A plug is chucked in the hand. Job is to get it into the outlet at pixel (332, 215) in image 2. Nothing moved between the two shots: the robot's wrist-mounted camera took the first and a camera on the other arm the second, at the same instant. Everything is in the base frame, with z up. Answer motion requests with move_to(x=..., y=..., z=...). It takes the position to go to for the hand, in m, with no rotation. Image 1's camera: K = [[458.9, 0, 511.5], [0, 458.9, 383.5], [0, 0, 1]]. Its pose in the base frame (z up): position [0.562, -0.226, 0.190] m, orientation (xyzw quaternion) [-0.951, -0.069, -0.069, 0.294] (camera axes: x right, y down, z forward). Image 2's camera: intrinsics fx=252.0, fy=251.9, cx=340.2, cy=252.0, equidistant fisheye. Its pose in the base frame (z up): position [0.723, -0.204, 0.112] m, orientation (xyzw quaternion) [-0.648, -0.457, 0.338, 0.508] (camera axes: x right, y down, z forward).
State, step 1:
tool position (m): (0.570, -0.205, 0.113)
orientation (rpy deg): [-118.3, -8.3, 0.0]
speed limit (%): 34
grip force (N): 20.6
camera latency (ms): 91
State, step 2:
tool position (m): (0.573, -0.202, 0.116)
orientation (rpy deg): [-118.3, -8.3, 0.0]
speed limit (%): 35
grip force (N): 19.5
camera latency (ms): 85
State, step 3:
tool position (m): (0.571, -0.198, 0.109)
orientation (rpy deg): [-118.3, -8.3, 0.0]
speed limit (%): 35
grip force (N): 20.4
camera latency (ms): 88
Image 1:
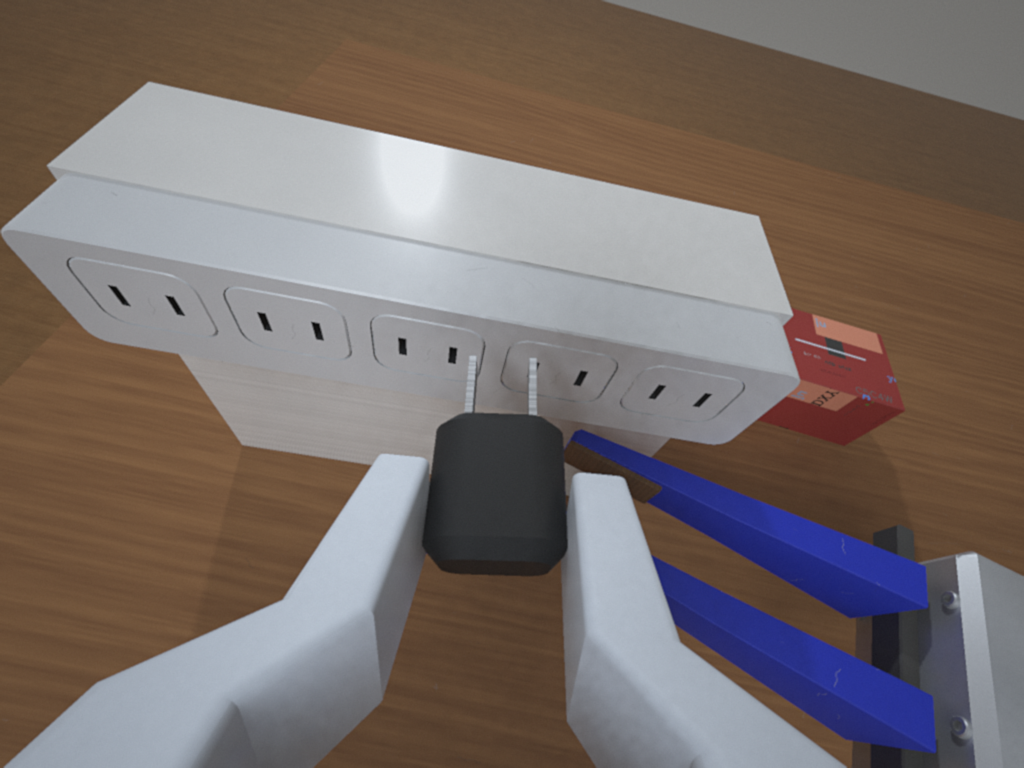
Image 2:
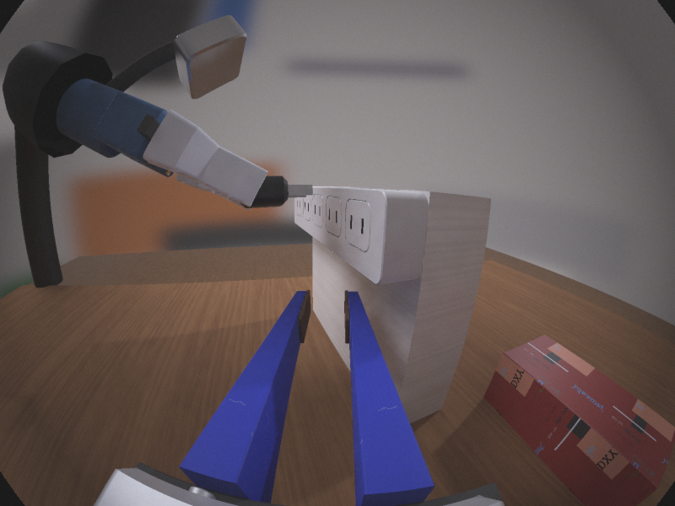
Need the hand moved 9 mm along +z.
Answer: move_to(x=0.571, y=-0.198, z=0.118)
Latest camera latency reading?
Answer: 88 ms
